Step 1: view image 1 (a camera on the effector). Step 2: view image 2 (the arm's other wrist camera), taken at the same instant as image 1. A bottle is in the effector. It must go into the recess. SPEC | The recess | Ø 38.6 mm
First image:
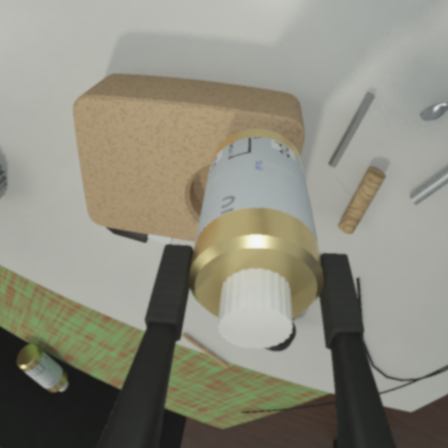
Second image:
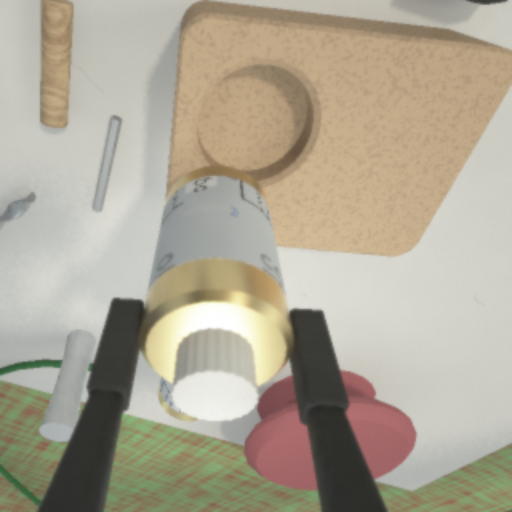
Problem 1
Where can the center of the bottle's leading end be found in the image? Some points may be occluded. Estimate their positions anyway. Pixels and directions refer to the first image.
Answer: (256, 167)
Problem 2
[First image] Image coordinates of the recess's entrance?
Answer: (229, 201)
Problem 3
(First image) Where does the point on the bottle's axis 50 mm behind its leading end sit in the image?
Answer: (256, 254)
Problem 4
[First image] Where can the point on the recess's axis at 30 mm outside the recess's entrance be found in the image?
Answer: (220, 244)
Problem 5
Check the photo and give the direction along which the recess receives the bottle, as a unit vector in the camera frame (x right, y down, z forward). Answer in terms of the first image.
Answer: [0.14, -0.65, 0.75]
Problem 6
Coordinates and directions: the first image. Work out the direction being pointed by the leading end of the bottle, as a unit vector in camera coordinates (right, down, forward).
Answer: [0.08, -0.65, 0.75]
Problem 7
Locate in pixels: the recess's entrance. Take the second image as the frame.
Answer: (255, 130)
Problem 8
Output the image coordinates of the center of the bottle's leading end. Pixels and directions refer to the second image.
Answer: (215, 211)
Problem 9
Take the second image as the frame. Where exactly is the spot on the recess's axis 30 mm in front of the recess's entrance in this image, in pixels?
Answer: (269, 169)
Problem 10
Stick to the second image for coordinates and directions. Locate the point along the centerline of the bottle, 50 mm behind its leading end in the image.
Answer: (215, 310)
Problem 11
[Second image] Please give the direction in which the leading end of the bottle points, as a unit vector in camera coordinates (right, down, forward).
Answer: [0.08, -0.65, 0.75]
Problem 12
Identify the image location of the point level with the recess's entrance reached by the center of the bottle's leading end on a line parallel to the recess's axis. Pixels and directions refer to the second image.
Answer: (214, 198)
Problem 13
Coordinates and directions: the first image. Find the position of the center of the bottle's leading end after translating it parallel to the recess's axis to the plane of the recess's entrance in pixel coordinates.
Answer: (257, 156)
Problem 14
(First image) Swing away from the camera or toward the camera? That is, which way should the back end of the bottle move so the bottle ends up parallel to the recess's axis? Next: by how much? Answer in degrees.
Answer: Away, 1°
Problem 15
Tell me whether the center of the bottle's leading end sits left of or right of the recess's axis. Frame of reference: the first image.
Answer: Right
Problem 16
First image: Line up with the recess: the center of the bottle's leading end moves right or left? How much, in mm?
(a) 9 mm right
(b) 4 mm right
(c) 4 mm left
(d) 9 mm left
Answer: d
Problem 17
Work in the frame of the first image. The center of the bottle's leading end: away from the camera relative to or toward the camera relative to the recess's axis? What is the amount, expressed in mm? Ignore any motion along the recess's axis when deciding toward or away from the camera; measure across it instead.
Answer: Toward, 26 mm
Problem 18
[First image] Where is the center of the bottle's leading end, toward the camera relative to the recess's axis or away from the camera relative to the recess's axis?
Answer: Toward
